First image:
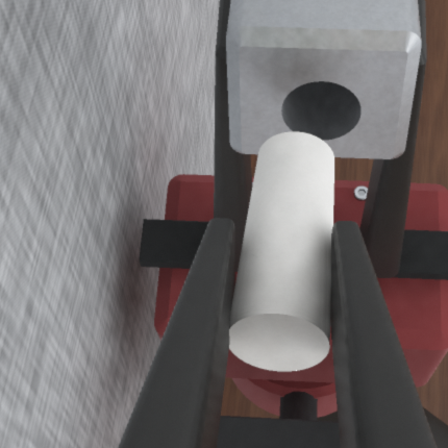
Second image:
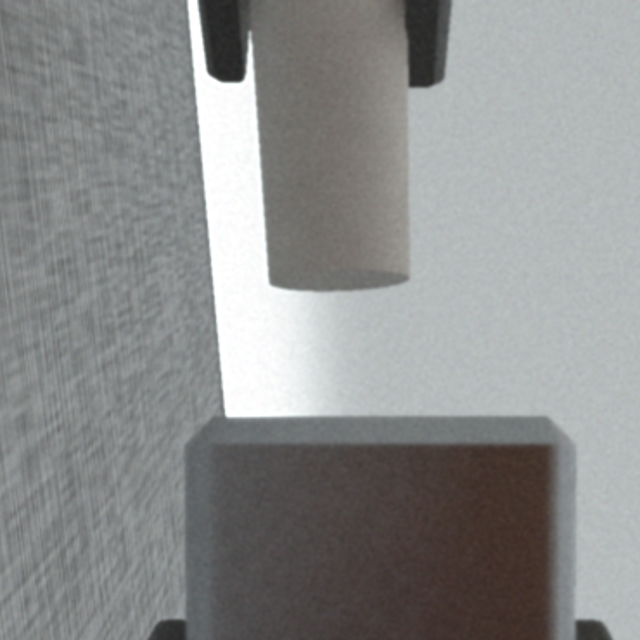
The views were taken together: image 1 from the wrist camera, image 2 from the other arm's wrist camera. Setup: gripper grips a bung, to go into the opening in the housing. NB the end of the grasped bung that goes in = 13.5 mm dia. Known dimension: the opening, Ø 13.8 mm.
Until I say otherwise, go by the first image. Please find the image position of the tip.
(296, 159)

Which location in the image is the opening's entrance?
(321, 111)

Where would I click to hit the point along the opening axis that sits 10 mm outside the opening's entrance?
(320, 152)

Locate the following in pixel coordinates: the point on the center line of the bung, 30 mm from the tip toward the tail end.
(281, 309)

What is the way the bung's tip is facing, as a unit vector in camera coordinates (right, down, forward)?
[0.10, -0.75, 0.66]

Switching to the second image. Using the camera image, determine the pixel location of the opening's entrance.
(383, 424)

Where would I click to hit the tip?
(339, 281)

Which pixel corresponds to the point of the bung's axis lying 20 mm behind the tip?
(329, 49)

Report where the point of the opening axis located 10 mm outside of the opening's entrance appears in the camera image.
(383, 309)

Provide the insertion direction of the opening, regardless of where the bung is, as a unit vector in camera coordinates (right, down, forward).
[0.00, 1.00, 0.07]

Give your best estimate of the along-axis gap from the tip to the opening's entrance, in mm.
13 mm

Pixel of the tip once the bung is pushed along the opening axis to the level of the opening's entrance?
(339, 424)

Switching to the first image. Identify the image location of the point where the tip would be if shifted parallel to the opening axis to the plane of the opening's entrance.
(298, 107)

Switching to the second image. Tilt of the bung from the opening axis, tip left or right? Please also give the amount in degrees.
right, 2 degrees

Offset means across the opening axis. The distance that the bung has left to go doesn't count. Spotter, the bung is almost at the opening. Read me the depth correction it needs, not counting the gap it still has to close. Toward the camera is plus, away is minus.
+1 mm

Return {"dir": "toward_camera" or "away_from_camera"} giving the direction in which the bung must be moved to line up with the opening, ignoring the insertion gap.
{"dir": "toward_camera"}

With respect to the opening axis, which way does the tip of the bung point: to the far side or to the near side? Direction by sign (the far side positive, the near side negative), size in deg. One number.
0

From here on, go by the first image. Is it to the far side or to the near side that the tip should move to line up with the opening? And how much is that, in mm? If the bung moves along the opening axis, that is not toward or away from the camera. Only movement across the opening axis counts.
far side, 1 mm

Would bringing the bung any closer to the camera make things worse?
Yes

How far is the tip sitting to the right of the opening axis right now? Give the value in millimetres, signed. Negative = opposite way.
-4

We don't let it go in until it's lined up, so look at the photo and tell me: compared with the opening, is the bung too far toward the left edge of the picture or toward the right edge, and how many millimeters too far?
Toward the left edge, 4 mm
